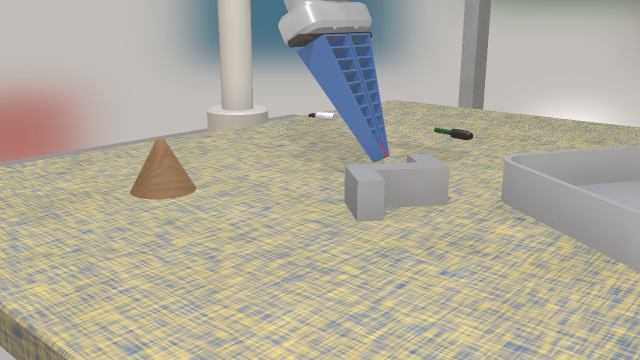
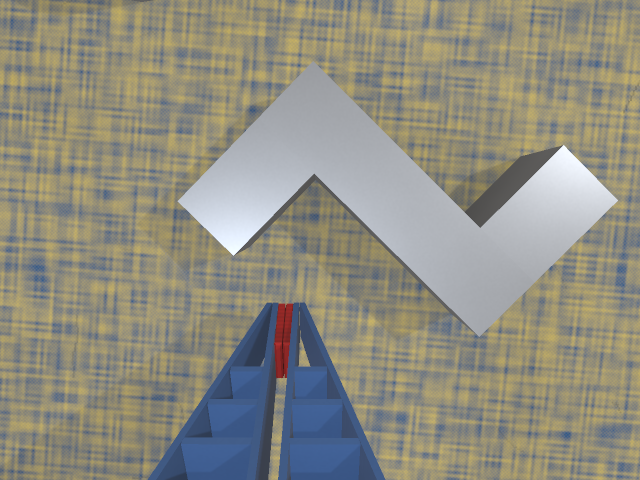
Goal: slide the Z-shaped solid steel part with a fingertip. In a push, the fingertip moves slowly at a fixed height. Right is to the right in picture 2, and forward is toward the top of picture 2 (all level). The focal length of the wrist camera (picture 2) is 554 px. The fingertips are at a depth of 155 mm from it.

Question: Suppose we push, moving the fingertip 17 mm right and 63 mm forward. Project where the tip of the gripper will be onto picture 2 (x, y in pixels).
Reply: (346, 91)

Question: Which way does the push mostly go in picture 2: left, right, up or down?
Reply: up

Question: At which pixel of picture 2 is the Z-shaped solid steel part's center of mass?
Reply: (390, 201)

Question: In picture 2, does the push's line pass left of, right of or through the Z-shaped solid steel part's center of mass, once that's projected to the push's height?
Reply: Left of it

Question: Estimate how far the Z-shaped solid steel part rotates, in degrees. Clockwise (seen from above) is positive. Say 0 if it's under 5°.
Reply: 31

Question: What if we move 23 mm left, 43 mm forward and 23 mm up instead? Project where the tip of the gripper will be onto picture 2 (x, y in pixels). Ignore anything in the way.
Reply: (181, 158)
